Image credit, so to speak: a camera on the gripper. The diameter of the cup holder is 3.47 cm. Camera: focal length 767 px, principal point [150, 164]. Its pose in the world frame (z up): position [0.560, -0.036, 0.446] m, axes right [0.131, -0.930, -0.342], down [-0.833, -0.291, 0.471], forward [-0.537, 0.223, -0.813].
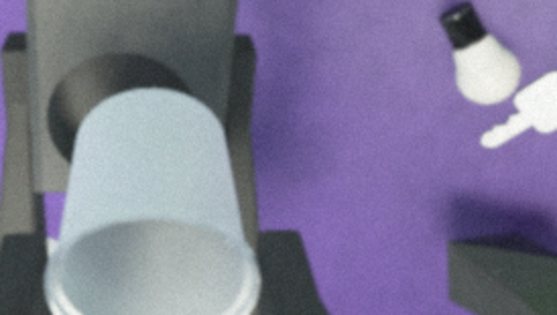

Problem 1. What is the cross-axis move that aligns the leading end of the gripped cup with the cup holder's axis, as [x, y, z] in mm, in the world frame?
[-2.0, 5.9, 2.2]
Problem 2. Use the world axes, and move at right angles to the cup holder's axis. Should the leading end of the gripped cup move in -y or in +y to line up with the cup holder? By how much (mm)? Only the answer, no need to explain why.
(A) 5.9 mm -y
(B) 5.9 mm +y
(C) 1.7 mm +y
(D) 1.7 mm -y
B
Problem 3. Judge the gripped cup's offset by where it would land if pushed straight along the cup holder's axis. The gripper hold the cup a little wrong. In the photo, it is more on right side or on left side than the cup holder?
Right side
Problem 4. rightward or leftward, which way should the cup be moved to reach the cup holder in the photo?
leftward
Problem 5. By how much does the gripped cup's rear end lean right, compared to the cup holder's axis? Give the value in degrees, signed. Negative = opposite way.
0
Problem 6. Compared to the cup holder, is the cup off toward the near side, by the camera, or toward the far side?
Toward the near side, 1.4 mm.
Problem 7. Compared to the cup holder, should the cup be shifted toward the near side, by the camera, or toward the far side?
Toward the far side, 1.4 mm.
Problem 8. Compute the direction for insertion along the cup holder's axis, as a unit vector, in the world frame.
[0.00, 0.35, -0.94]
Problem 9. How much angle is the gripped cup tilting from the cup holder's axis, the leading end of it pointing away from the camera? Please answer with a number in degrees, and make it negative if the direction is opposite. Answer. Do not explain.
-9
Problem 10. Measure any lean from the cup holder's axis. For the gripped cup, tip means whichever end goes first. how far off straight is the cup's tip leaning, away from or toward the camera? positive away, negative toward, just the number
-9°
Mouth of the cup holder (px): [122, 121]
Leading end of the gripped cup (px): [150, 148]
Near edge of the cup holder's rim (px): [122, 52]
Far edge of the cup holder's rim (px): [121, 183]
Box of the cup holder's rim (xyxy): [47, 52, 197, 183]
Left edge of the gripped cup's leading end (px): [76, 147]
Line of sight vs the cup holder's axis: 30 deg
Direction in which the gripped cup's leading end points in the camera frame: [-0.01, -0.67, 0.74]
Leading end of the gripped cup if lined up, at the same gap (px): [120, 153]
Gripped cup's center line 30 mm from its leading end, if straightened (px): [151, 235]
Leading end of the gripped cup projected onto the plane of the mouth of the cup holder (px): [150, 117]
